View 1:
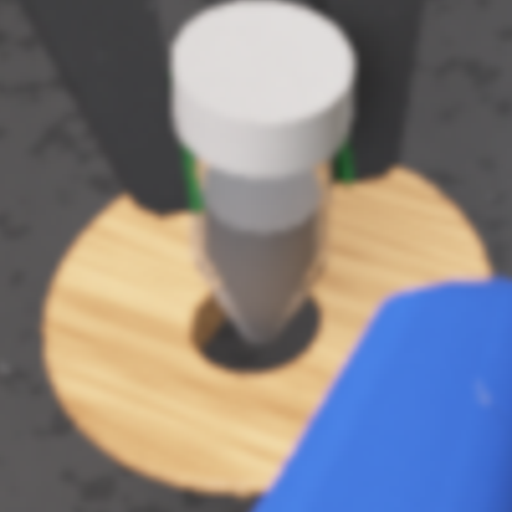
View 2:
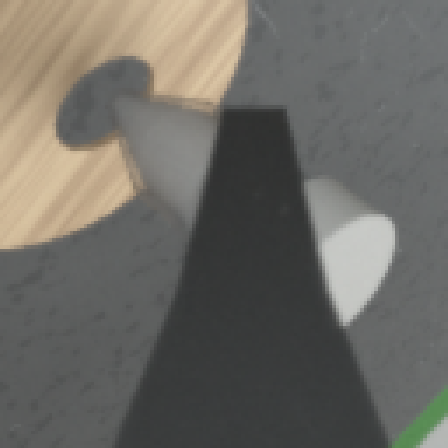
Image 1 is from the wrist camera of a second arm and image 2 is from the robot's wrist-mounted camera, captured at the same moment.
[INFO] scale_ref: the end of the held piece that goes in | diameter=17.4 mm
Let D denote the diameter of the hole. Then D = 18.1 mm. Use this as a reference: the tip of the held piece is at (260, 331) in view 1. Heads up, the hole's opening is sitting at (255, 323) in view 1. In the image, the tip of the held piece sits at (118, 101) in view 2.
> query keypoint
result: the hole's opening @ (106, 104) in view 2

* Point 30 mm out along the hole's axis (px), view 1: (221, 170)
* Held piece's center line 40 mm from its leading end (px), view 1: (262, 112)
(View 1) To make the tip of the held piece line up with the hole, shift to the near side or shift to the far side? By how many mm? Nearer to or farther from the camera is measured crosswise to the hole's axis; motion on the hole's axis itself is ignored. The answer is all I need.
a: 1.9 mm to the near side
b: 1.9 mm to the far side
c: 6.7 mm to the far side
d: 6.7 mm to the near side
b
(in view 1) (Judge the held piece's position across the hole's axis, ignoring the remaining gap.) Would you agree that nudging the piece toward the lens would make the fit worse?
Yes
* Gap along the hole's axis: 0.5 mm
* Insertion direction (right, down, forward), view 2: [-0.65, -0.63, 0.43]
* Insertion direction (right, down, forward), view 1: [-0.01, 0.59, 0.81]
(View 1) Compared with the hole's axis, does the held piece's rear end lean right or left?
Right
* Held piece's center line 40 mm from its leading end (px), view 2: (293, 246)
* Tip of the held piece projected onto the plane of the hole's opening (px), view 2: (117, 99)
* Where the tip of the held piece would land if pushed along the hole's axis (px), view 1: (260, 333)
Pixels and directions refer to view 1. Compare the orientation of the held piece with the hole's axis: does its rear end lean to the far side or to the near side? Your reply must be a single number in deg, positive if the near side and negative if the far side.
0
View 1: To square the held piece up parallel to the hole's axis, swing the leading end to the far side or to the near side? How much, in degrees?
0°
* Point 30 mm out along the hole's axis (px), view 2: (228, 233)
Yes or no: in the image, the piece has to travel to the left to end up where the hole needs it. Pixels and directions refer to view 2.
Yes
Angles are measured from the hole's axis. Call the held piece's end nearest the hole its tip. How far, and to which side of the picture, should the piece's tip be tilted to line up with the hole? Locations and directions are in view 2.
5° to the right
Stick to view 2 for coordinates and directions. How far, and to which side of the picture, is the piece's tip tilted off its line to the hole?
5° to the left
